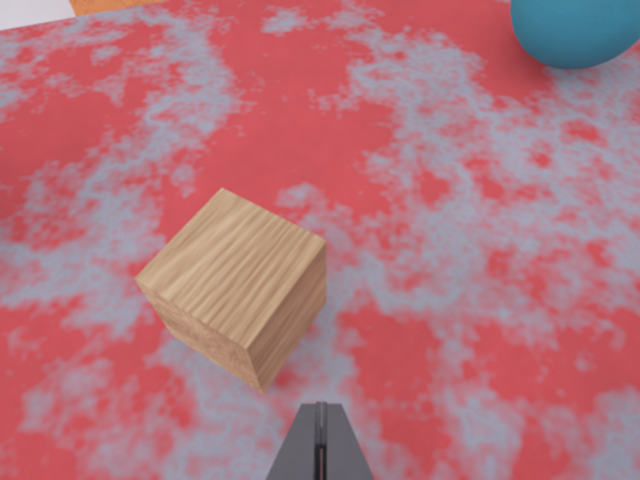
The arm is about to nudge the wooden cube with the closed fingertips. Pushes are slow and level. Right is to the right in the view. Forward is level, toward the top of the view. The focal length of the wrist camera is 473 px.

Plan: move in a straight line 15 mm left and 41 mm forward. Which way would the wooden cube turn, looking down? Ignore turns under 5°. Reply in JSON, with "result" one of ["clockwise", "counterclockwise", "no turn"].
{"result": "counterclockwise"}

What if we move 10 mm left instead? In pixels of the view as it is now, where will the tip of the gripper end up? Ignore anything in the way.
(288, 421)

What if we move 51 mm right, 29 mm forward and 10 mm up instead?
(476, 320)
